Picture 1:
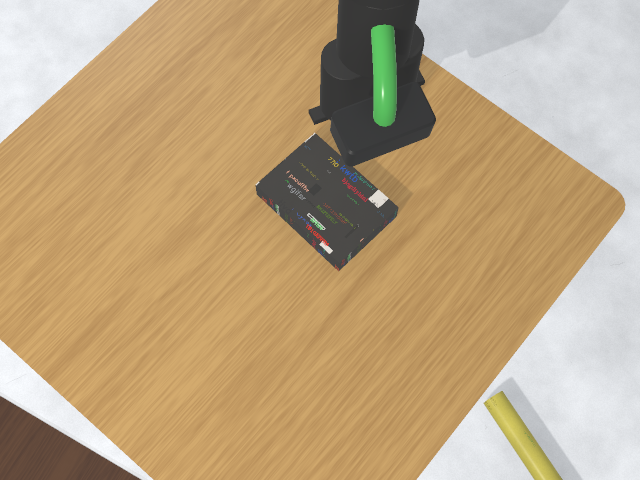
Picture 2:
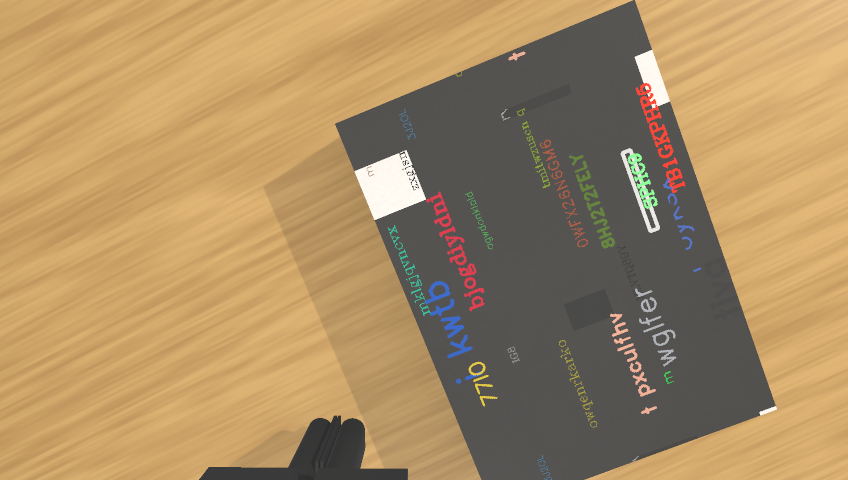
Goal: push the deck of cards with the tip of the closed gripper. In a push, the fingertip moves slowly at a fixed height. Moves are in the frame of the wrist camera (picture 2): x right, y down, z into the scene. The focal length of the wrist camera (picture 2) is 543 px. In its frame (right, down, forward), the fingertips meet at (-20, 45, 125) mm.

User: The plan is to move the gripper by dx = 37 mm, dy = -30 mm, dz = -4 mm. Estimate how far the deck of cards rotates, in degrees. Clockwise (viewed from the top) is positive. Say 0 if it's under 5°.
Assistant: 0

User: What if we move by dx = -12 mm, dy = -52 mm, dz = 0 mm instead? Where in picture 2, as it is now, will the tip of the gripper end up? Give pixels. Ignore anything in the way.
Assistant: (286, 210)
